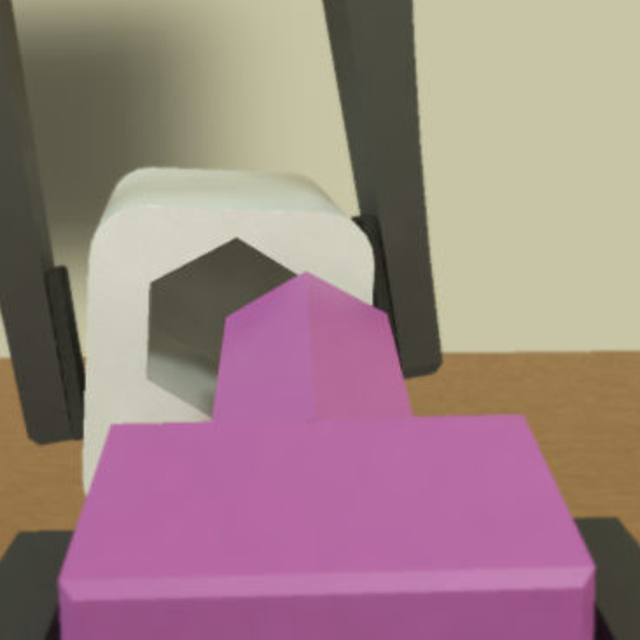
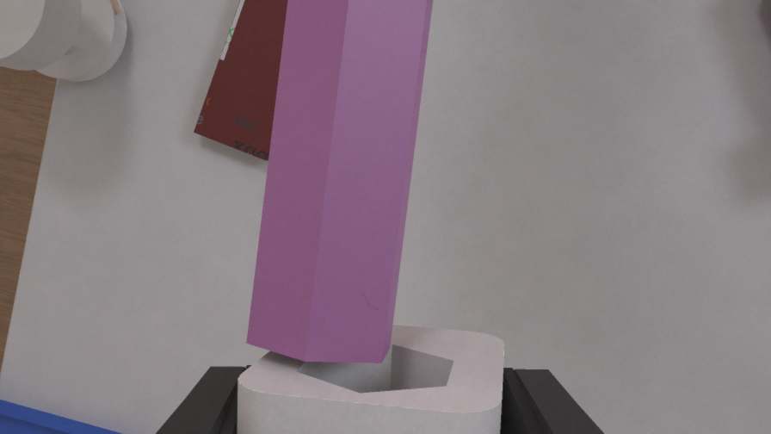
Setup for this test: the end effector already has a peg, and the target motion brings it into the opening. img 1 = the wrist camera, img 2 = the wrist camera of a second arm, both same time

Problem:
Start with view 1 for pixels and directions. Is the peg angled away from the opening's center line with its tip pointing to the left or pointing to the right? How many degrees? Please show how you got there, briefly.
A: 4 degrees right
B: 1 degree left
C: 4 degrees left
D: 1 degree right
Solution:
Tip at [307, 359]
50 mm back along its center line: [315, 505]
If it were straight, that would be at [349, 465]
The difference has a component of 34.3 px to the left
At about 9.48 px/mm, that's 34.3 / 9.48 = 3.6 mm
Its tail end leans asin(3.6 / 50) = 4° that way, so its tip points to the right
So: A
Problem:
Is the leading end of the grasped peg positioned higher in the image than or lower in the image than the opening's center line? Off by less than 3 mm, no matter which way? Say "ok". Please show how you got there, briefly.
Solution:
Tip at [307, 359], opening at [232, 333]
Gap along the axis ≈ 1.5 mm
Pushed straight in, it lands at [306, 357]
Its miss has a component of 25.8 px toward the bottom of the picture
Scale that way ≈ 7.02 px/mm
Offset = 25.8 / 7.02 = 3.7 mm
So: lower
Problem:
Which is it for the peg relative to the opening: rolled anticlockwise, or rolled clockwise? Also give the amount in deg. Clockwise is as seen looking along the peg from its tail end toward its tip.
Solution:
anticlockwise, 4 degrees
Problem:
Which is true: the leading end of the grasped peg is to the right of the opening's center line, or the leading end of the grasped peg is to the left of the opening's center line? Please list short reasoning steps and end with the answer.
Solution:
Tip at [307, 359], opening at [232, 333]
Gap along the axis ≈ 1.5 mm
Pushed straight in, it lands at [306, 357]
Its miss has a component of 73.5 px to the right
Scale that way ≈ 7.16 px/mm
Offset = 73.5 / 7.16 = 10.3 mm
So: right
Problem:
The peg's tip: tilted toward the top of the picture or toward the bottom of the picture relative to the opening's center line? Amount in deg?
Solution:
up, 5 degrees
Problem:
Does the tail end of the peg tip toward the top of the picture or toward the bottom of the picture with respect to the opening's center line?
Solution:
down
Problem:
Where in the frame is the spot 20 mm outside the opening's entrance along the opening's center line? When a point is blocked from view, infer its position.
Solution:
[238, 365]
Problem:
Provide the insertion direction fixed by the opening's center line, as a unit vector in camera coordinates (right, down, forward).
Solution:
[-0.11, -0.11, 0.99]
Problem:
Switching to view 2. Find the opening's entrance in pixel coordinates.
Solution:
[377, 365]
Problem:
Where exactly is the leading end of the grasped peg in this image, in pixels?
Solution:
[321, 345]
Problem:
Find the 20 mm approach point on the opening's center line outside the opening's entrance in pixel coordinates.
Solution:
[382, 243]
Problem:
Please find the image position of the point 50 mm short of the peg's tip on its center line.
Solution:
[357, 51]
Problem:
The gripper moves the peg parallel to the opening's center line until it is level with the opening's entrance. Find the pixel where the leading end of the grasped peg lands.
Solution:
[320, 354]
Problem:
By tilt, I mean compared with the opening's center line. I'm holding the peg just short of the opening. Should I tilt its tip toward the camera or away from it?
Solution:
Away from the camera.
